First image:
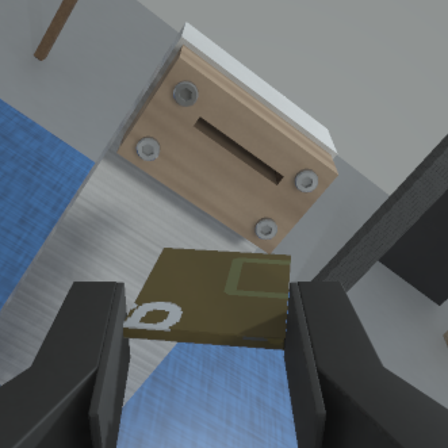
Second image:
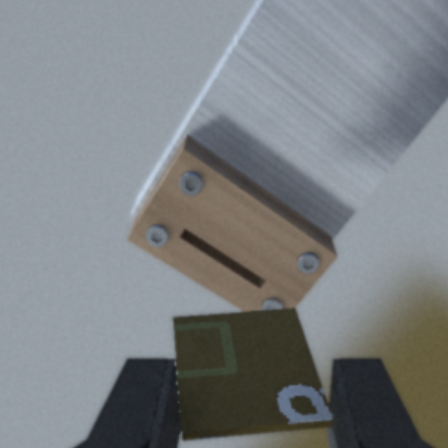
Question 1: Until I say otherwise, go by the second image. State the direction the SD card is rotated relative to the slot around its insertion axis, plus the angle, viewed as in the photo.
counterclockwise, 35°
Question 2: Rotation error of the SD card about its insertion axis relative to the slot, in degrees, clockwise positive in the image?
-35
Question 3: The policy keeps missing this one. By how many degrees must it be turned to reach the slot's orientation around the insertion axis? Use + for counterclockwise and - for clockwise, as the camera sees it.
-35°
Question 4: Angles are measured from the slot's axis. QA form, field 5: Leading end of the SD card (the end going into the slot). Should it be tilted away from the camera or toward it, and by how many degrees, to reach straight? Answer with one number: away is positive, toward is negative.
5°
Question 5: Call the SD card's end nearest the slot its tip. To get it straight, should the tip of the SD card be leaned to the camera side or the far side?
Lean it 5° to the far side.
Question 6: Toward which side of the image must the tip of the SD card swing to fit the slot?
Right
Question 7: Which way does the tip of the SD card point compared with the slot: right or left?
Left
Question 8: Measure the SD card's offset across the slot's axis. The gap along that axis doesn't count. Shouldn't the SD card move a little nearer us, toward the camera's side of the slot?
No
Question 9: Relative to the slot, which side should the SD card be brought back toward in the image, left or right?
Left
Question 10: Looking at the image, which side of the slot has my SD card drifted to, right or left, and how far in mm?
Right, 2.7 mm
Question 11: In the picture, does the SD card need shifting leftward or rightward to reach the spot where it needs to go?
It needs shifting leftward.
